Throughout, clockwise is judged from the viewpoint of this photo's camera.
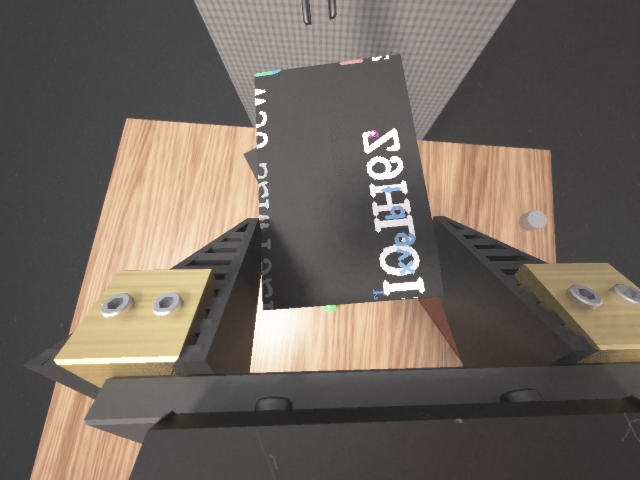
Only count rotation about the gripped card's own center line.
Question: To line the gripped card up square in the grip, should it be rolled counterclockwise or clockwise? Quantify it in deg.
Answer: Clockwise, 6°
